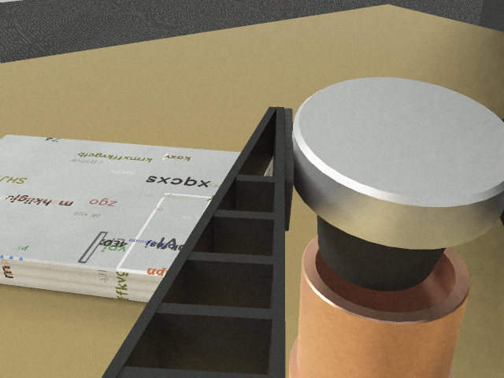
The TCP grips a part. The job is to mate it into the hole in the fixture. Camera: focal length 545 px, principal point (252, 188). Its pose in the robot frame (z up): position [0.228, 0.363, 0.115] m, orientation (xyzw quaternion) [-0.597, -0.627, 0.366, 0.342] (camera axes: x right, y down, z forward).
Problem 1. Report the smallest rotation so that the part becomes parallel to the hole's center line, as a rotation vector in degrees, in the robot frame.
[3, -10, 0]
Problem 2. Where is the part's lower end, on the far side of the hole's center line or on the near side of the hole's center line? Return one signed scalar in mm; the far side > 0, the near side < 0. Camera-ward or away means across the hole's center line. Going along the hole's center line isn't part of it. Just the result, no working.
3.4
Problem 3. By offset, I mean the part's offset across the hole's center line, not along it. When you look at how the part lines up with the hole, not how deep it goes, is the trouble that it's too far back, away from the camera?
Yes
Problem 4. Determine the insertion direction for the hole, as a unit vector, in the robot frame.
[0.00, 0.00, -1.00]
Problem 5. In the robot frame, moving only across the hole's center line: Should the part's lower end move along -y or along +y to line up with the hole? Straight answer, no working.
+y
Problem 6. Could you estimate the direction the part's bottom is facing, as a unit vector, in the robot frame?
[-0.17, -0.05, -0.98]
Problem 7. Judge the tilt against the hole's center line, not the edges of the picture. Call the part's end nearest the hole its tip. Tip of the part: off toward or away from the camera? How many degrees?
Away, 9°
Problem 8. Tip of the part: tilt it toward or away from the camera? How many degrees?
Toward, 9°
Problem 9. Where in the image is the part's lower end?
(375, 245)
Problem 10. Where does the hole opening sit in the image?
(383, 265)
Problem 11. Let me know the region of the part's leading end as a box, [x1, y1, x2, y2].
[318, 207, 435, 291]
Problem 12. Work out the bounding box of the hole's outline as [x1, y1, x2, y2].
[315, 227, 455, 312]
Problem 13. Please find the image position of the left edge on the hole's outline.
(316, 254)
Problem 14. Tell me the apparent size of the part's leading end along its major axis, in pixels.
119 px
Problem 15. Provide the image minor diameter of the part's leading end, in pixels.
80 px
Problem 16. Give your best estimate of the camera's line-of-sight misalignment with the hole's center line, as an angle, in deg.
53 deg
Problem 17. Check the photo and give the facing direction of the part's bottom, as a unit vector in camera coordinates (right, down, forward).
[-0.03, 0.77, 0.64]
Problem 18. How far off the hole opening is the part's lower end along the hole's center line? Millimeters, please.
2.5 mm
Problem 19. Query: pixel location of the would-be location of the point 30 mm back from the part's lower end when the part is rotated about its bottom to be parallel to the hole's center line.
(391, 126)
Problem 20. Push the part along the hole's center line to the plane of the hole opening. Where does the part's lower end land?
(374, 254)
